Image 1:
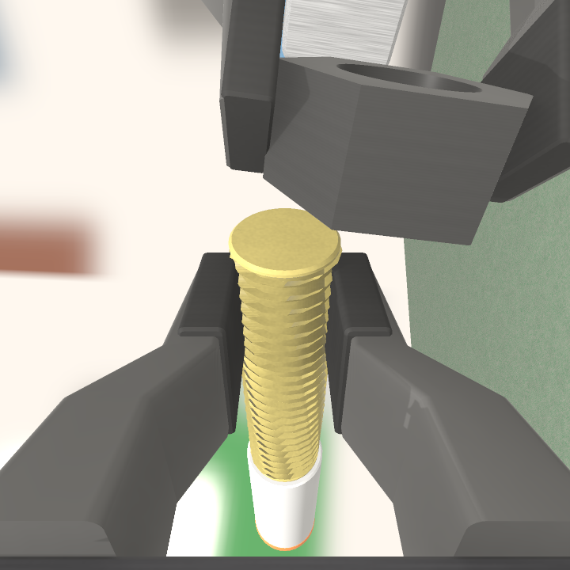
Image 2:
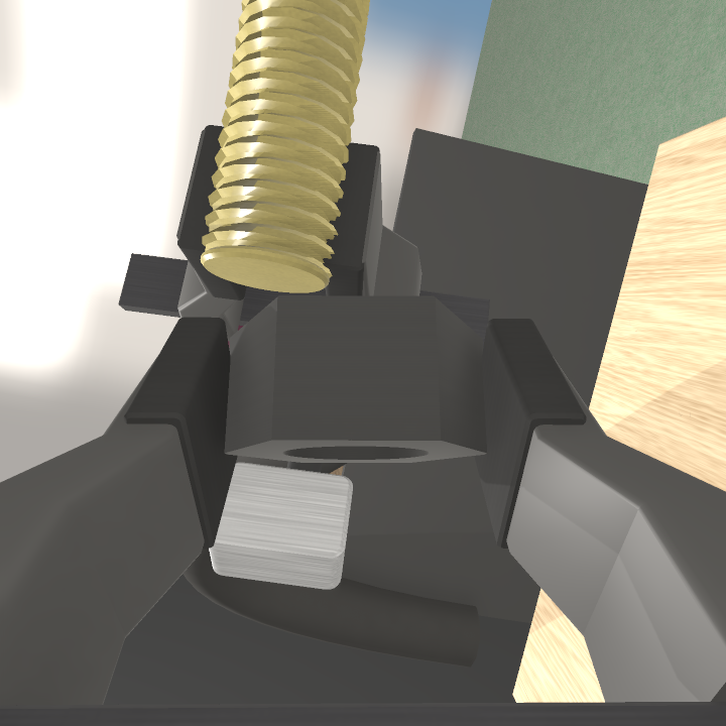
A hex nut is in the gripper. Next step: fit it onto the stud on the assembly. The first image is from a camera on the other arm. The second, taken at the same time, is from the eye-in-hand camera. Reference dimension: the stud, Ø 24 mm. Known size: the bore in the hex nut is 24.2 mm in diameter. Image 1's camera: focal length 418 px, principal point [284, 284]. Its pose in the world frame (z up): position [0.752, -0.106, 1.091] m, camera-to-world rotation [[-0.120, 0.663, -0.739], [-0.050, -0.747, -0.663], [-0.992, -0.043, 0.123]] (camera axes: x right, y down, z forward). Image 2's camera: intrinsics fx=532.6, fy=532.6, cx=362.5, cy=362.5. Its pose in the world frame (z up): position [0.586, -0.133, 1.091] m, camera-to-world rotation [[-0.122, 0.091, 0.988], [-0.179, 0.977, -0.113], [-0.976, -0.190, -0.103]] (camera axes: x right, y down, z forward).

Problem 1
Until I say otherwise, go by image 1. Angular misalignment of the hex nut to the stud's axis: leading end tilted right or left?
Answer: left
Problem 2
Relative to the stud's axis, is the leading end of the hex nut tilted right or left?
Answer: left
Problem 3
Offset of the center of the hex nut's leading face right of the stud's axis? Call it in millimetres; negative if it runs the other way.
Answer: 17.5
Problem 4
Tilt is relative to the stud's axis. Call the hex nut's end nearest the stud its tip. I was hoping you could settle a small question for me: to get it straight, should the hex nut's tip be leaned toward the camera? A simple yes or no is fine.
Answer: No
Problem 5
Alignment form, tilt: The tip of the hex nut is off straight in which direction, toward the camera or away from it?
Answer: The tip is off straight by 9.6° toward the camera.
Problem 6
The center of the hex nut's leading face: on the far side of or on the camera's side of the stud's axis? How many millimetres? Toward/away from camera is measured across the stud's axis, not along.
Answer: 3.8 mm to the far side
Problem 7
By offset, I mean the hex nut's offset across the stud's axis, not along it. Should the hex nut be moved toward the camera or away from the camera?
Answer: toward the camera
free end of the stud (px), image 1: [284, 236]
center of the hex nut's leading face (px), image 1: [377, 193]
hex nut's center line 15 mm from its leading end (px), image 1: [398, 111]
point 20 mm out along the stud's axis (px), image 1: [284, 141]
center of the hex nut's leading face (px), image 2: [356, 336]
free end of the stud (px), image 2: [265, 276]
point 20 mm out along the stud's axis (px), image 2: [248, 386]
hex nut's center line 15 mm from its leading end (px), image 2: [356, 421]
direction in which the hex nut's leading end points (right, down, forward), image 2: [0.00, -0.97, 0.26]
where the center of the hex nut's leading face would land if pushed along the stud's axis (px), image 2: [363, 287]
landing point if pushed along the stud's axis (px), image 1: [370, 231]
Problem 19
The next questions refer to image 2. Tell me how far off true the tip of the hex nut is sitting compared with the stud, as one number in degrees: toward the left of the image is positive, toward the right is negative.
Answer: 6.2°
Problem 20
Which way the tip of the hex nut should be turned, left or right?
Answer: It should be turned to the right.
